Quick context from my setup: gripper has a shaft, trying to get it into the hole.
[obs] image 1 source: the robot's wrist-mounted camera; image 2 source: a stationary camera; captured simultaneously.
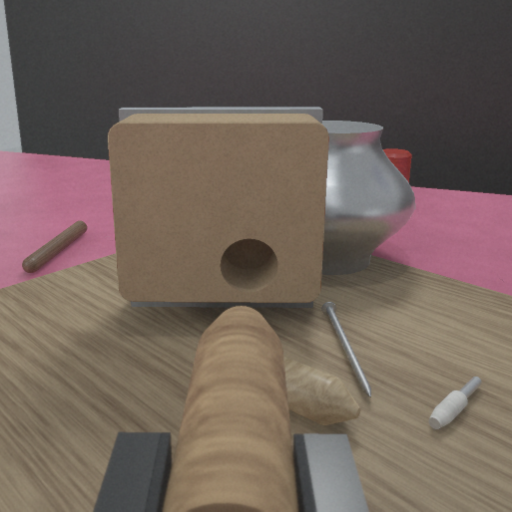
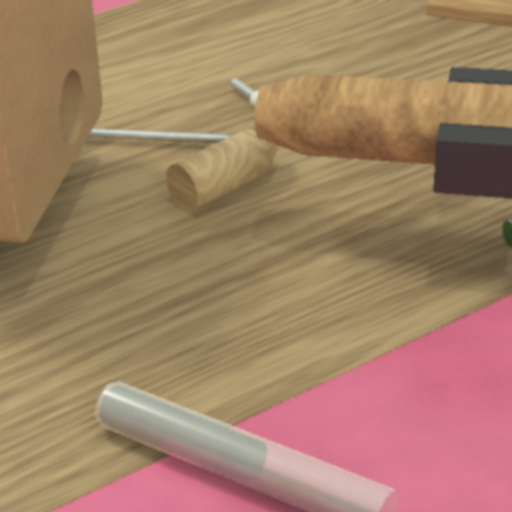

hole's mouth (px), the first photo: x=249, y=265
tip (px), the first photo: x=241, y=329
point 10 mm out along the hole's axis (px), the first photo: x=249, y=274
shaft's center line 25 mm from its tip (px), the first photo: x=239, y=370
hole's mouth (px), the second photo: x=72, y=108
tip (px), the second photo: x=260, y=111
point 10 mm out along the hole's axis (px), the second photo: x=98, y=110
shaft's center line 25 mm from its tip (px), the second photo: x=333, y=116
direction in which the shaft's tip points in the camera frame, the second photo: [-0.96, -0.11, 0.26]
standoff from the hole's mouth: 69.7 mm
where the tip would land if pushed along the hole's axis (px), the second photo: x=66, y=99
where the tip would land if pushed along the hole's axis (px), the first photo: x=240, y=254

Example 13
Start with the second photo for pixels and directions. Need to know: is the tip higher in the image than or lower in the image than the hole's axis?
higher

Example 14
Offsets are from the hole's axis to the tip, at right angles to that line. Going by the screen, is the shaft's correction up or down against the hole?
The correction is down on the screen.

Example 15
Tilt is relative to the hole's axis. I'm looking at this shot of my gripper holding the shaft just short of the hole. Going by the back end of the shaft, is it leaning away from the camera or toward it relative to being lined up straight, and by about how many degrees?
Toward the camera, 2°

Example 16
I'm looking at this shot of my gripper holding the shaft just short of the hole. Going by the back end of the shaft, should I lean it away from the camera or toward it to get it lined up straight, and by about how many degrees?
Away from the camera, 2°

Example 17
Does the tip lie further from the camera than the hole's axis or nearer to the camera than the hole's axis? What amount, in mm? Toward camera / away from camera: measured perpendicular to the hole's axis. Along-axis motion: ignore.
nearer, 6.4 mm

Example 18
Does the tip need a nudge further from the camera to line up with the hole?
yes

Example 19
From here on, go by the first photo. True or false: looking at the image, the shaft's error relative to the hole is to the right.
False
